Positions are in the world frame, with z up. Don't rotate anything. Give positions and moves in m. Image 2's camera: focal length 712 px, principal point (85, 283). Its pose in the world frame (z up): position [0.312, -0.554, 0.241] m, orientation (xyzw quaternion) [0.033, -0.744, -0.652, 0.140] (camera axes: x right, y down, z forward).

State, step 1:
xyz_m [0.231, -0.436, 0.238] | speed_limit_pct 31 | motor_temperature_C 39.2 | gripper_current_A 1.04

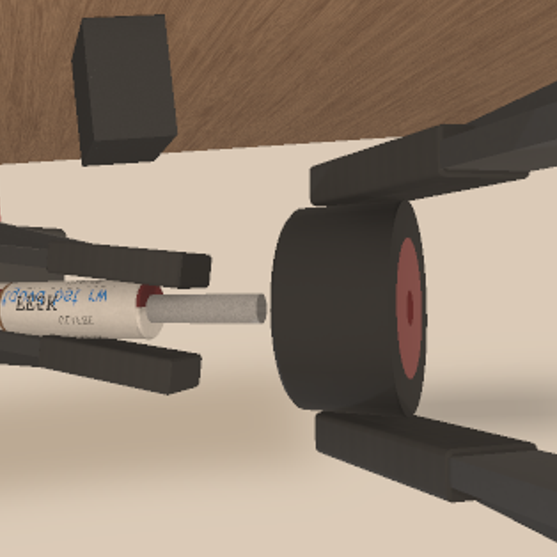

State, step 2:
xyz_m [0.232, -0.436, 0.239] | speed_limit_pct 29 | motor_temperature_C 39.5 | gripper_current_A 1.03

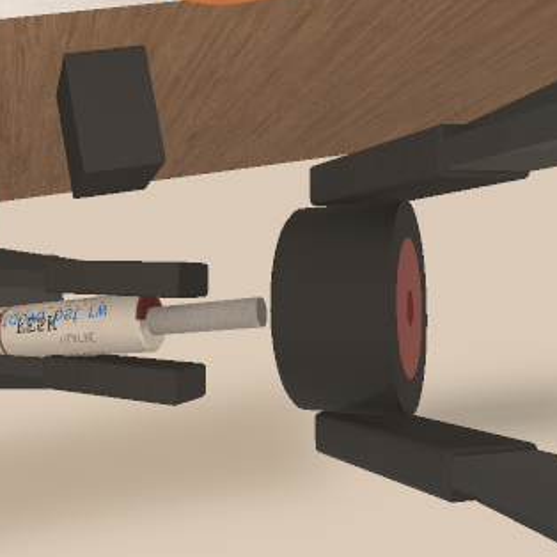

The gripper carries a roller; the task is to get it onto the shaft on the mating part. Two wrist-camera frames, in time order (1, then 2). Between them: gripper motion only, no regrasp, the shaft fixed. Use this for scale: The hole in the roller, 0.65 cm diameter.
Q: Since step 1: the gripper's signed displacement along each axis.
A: [0.001, 0.000, 0.001]

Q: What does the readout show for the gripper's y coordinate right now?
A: -0.436
